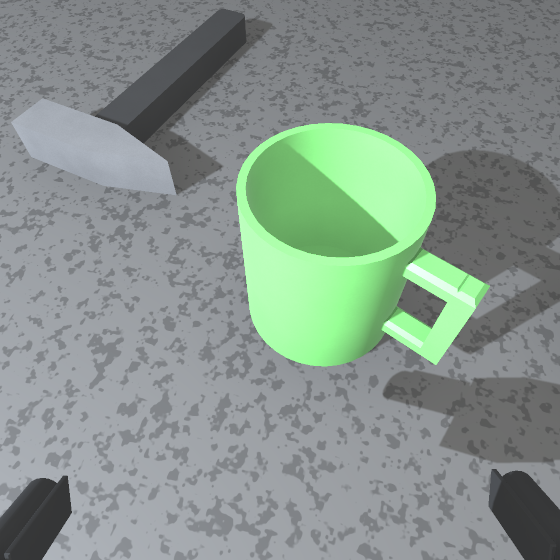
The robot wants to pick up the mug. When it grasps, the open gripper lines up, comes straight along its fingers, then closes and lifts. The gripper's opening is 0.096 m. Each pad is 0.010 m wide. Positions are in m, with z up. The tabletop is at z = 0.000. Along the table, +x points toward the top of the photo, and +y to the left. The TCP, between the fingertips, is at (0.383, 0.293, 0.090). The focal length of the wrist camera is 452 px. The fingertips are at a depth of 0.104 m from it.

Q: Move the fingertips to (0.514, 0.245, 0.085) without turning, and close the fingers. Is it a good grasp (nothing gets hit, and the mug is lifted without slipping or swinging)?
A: No
